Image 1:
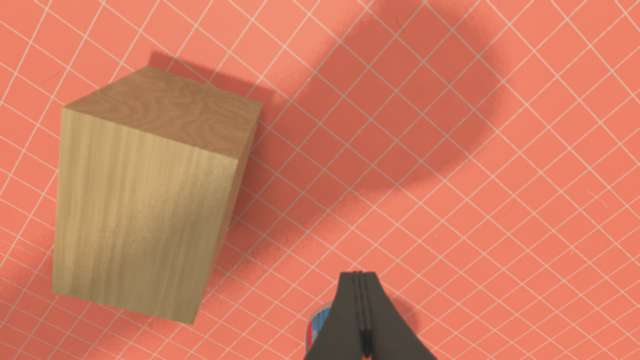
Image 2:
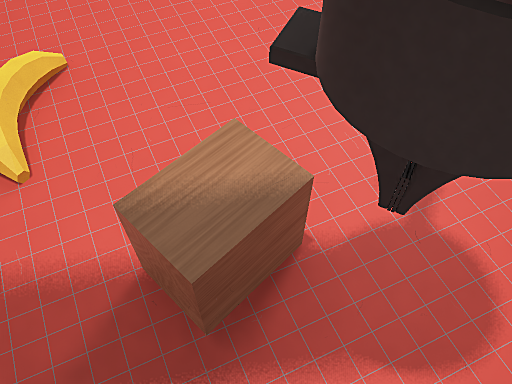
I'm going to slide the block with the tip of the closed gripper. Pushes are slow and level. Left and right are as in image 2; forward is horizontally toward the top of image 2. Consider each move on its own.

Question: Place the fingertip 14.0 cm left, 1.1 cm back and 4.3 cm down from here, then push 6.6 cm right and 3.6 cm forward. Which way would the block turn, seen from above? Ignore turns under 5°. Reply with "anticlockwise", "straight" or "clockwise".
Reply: straight

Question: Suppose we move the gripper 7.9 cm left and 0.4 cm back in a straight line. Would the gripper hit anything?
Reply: No
